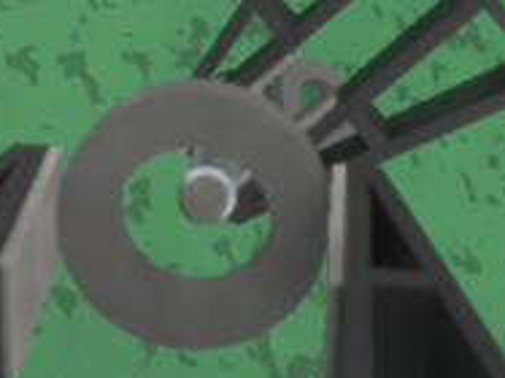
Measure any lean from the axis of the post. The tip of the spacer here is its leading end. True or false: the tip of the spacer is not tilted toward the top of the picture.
False
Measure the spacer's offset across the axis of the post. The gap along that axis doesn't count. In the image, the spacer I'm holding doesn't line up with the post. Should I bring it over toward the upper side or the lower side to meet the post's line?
lower
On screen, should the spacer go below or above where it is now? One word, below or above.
below
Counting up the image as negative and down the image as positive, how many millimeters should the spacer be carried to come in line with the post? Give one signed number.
+1.7 mm
